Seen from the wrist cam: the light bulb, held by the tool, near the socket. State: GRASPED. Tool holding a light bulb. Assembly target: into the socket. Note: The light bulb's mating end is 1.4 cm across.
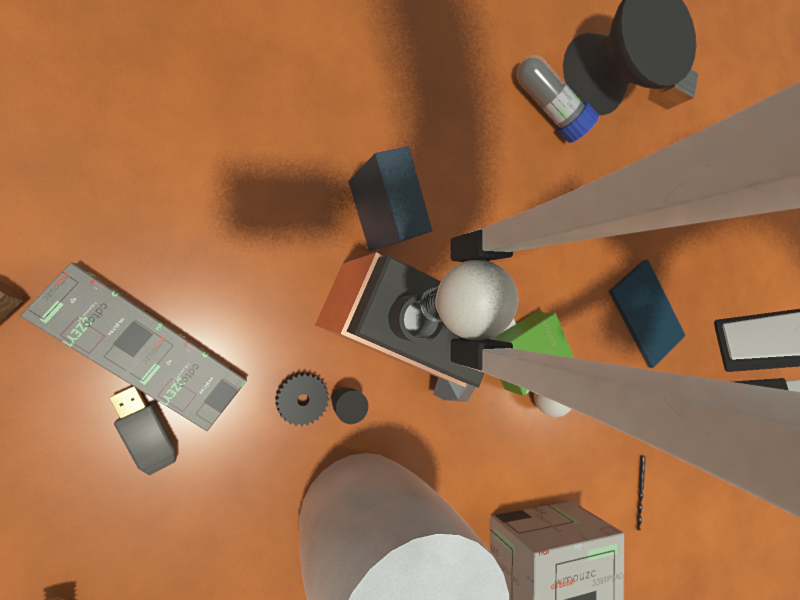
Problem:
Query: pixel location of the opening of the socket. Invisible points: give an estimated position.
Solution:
(421, 319)
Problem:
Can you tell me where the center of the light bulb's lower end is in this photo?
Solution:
(435, 304)
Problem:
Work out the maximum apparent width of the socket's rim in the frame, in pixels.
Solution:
38 px
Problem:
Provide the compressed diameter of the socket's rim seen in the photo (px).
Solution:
34 px
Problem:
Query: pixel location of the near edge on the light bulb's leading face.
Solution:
(419, 303)
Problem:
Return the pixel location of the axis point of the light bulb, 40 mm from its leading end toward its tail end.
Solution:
(493, 298)
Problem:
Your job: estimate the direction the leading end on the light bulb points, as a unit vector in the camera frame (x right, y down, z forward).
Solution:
[-0.38, 0.06, 0.92]
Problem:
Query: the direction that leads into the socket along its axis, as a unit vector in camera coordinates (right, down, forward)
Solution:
[-0.35, 0.00, 0.94]
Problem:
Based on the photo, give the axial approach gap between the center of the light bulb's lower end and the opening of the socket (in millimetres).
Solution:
6 mm
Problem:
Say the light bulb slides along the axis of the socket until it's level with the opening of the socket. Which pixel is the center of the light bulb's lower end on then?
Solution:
(429, 304)
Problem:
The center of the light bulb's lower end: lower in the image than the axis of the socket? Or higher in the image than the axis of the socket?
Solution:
higher
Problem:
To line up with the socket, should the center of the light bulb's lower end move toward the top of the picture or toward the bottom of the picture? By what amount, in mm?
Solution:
down, 6 mm
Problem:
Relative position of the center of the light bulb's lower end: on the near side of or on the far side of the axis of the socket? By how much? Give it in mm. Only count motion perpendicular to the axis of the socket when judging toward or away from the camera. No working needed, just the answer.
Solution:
far side, 3 mm
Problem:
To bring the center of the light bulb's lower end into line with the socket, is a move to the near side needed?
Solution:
yes
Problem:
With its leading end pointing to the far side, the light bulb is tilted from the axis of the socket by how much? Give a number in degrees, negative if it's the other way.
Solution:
-2
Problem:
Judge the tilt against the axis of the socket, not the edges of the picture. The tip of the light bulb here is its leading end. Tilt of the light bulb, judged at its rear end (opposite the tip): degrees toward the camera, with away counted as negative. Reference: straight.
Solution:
-2°
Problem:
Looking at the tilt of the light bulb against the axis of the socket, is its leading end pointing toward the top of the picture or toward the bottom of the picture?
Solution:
down
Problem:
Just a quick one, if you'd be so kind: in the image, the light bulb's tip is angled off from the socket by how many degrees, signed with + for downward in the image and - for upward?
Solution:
+4°
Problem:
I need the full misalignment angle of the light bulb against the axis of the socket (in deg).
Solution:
4 degrees
